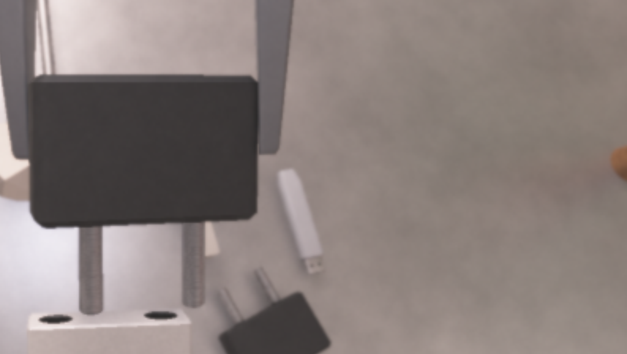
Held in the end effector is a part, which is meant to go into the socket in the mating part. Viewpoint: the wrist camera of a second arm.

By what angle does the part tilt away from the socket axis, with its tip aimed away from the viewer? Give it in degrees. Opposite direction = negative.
2.8
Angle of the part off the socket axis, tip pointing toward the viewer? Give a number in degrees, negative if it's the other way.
-2.8
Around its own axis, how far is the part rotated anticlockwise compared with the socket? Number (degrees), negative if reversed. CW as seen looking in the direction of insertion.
6.4
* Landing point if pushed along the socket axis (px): (143, 316)
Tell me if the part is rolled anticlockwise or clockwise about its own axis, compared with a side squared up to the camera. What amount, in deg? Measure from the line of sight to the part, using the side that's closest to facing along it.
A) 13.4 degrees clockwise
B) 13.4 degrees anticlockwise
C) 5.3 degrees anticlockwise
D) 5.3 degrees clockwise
B
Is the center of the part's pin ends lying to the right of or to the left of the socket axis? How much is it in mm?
Right, 6.2 mm
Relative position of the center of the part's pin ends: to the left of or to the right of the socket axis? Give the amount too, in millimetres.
Right, 6.2 mm
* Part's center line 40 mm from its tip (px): (142, 86)
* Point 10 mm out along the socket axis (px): (108, 261)
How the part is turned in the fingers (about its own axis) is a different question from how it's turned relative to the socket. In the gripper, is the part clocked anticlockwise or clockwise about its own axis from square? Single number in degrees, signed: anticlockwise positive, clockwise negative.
19.5
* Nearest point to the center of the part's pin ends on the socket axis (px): (108, 309)
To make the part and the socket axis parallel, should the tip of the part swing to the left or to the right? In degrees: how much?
Right, 0.2 degrees
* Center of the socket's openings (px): (108, 317)
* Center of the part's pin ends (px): (143, 308)
